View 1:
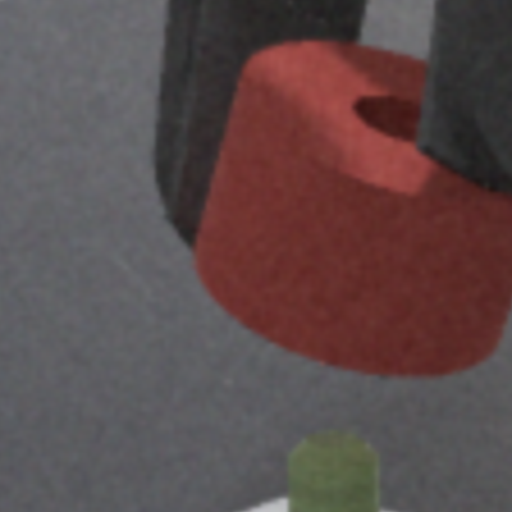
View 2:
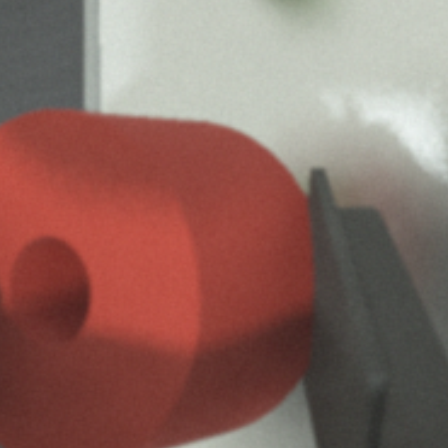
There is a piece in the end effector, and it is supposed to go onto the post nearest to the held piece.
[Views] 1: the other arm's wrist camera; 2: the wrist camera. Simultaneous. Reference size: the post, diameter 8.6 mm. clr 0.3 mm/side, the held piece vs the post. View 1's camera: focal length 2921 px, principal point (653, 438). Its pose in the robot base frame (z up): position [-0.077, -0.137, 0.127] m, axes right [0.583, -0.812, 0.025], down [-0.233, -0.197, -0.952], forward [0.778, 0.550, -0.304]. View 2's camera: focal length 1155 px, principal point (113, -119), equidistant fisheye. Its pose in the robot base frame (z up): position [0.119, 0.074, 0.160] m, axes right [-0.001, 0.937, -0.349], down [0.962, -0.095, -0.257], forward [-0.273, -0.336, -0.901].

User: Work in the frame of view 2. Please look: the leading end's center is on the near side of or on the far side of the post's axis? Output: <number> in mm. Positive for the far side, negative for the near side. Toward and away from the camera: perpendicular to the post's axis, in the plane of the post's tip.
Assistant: -1.7

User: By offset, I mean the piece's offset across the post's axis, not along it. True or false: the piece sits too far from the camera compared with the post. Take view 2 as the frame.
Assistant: False

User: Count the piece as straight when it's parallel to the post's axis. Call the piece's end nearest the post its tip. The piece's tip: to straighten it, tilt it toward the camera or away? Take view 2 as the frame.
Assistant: Away, by 20°.

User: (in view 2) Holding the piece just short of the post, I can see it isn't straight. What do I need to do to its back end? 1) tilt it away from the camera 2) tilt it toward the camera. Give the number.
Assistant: 2
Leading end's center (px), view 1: (349, 293)
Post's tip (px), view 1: (333, 438)
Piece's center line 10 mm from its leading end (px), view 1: (376, 202)
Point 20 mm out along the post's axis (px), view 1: (331, 232)
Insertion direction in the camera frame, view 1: [-0.02, 0.95, 0.30]
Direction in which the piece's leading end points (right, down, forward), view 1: [-0.31, 0.83, 0.47]
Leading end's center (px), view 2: (189, 278)
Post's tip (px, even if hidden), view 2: (200, 220)
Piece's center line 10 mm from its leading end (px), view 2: (119, 285)
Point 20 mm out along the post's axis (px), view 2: (137, 224)
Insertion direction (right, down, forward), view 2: [0.35, 0.26, 0.90]
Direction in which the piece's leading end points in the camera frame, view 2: [0.65, 0.21, 0.73]
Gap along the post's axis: 12.7 mm
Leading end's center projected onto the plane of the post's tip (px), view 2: (224, 270)
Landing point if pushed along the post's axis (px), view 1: (349, 420)
